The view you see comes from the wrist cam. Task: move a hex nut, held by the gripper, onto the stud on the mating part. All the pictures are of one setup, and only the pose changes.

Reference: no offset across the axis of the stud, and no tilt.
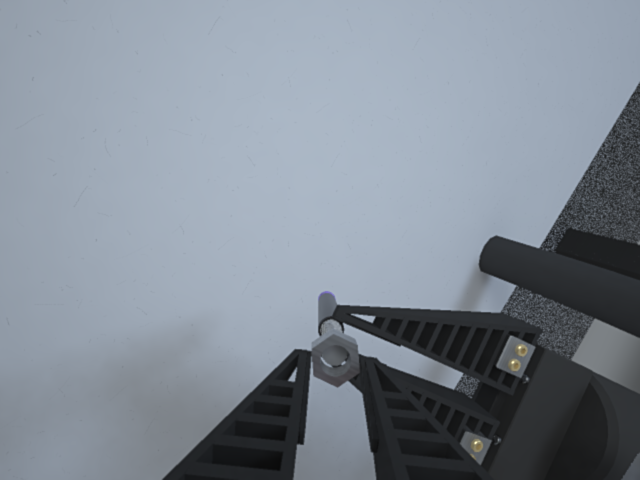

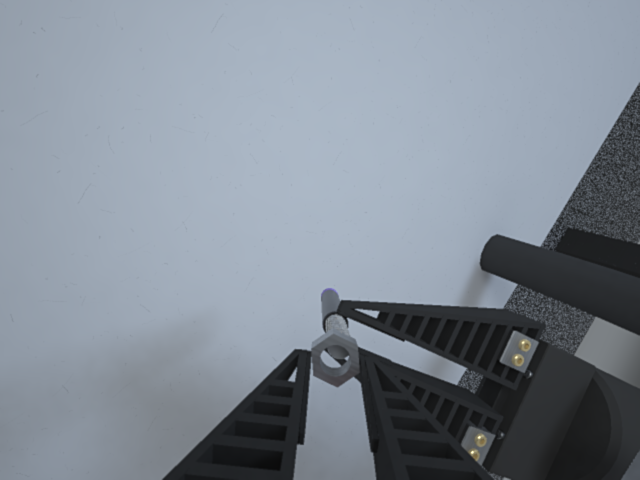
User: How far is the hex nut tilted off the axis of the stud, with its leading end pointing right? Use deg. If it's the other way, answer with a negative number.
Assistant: +1
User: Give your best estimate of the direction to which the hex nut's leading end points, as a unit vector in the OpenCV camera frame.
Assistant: [0.01, 0.03, 1.00]
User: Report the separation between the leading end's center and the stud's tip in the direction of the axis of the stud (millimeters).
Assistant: 0.8

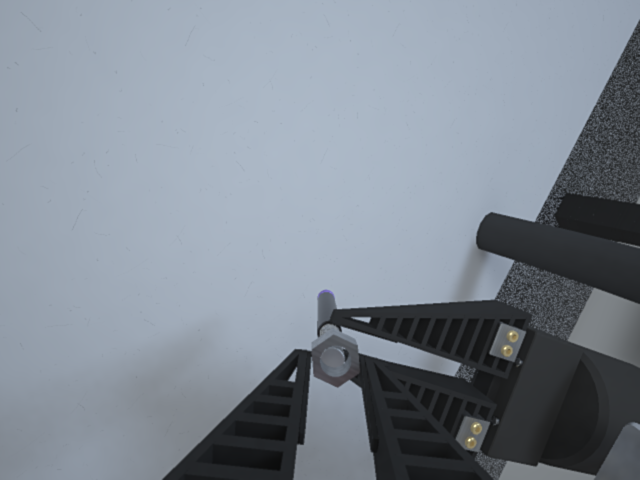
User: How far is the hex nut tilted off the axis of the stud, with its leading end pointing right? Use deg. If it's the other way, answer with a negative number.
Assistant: -1
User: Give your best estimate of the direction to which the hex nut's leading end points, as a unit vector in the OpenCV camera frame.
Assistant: [-0.01, -0.01, 1.00]
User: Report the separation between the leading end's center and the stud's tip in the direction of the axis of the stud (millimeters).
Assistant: 7.9
